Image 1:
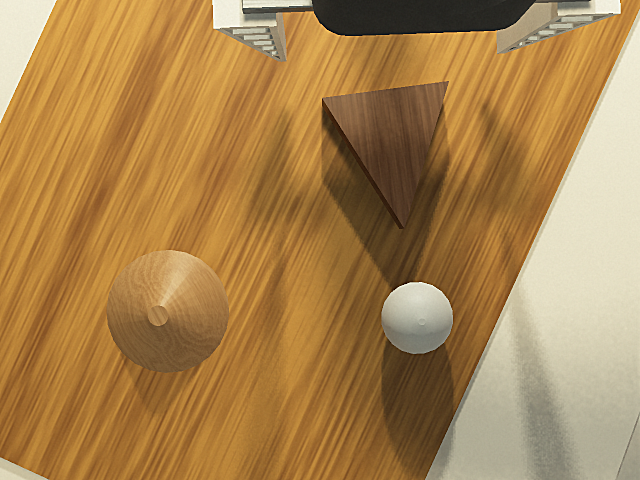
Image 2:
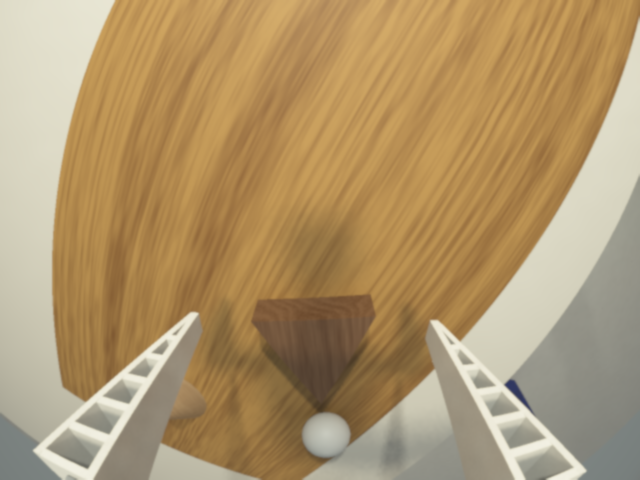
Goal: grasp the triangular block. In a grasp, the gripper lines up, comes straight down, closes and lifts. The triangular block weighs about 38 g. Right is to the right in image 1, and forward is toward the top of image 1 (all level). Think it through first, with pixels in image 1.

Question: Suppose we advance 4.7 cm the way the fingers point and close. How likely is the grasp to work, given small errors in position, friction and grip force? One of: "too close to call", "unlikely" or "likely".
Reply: Open fingertips: [290, 72] and [476, 65]
Their height above the table: 0.4 cm
Way in: clear.
Between the pads: nothing. They close 0.7 cm to the side of it.
Answer: unlikely
